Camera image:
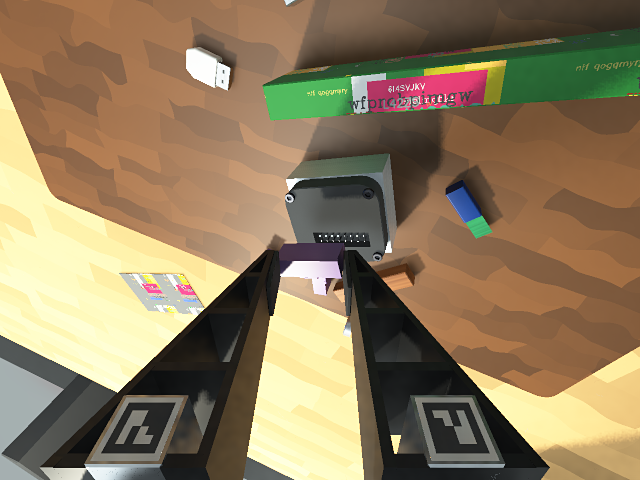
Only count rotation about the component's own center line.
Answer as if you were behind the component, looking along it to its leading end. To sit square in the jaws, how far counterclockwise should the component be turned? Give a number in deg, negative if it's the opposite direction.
-14
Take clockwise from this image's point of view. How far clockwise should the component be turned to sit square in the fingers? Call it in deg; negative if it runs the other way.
14
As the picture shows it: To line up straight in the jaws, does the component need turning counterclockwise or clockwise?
Clockwise
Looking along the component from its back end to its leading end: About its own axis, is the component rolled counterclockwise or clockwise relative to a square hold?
Counterclockwise
